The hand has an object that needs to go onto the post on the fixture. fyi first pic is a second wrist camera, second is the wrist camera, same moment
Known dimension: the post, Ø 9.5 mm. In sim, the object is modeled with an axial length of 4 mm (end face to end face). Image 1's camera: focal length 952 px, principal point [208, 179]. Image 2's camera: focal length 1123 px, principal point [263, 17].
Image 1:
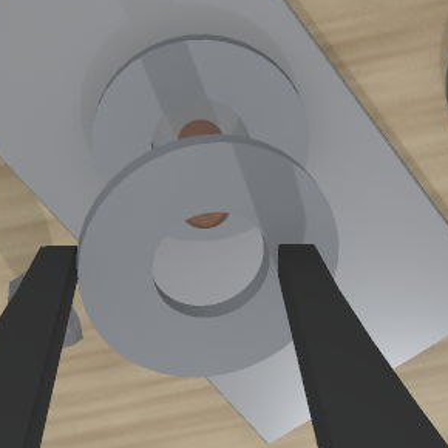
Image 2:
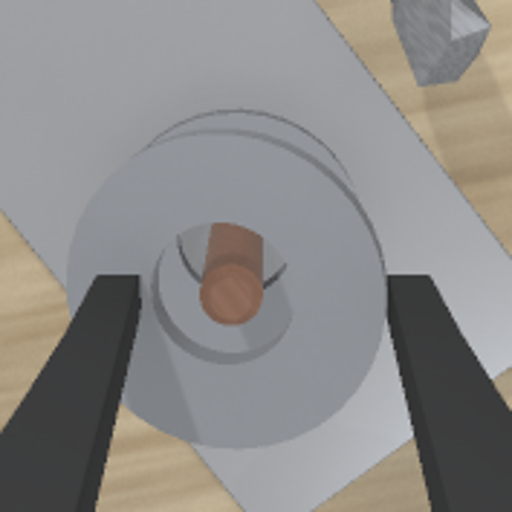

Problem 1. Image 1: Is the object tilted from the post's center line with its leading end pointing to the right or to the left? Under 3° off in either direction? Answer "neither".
left
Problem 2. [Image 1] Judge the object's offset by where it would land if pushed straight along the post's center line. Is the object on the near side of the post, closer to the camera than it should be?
No
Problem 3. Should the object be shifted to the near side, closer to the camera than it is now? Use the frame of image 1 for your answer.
Yes
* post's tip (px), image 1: [205, 209]
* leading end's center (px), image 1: [207, 255]
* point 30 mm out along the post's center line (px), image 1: [211, 299]
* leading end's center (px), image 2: [228, 283]
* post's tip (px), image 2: [230, 298]
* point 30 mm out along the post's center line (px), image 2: [223, 384]
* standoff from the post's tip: 8 mm
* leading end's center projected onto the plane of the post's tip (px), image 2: [229, 266]
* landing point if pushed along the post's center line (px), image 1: [205, 234]
